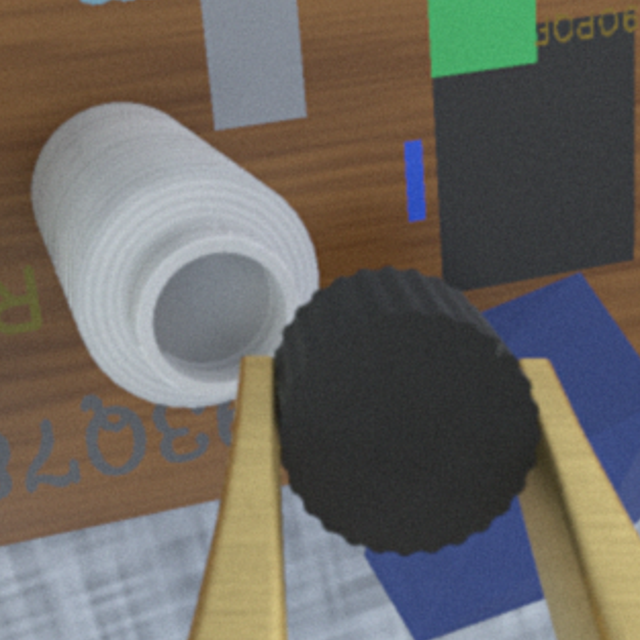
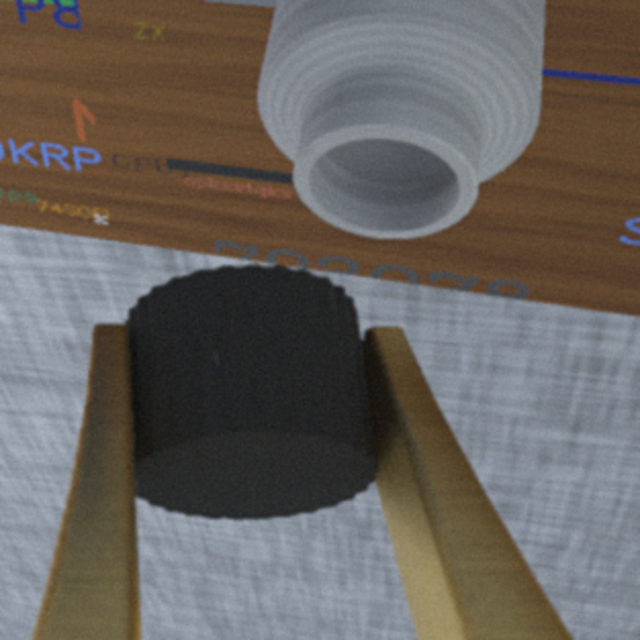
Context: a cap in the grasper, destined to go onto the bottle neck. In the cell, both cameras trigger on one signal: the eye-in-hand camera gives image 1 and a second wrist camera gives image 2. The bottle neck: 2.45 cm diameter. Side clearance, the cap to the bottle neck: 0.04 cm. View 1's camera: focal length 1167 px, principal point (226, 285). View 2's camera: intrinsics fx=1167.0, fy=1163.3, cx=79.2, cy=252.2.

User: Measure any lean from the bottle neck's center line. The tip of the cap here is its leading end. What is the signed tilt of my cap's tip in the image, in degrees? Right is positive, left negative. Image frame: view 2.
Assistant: -14°
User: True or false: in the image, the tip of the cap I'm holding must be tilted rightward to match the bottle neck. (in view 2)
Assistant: True
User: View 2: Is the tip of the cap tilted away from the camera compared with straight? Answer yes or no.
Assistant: no
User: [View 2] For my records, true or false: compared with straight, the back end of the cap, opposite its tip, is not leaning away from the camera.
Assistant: False
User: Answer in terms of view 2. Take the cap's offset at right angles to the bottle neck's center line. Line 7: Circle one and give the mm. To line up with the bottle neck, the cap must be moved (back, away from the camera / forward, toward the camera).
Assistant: Back, away from the camera, 1.6 mm
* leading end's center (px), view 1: (384, 376)
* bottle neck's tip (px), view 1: (220, 318)
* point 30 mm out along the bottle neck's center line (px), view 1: (278, 393)
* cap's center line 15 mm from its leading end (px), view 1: (401, 418)
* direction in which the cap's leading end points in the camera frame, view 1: [0.00, -0.25, 0.97]
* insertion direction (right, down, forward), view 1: [-0.24, -0.28, 0.93]
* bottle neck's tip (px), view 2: (382, 187)
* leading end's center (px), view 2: (240, 322)
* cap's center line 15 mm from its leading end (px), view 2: (248, 433)
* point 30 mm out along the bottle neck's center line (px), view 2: (356, 376)
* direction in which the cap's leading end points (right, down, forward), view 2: [0.01, -0.85, 0.52]
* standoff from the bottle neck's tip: 26.3 mm
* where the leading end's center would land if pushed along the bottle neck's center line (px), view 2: (273, 163)
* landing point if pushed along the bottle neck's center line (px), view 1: (320, 314)
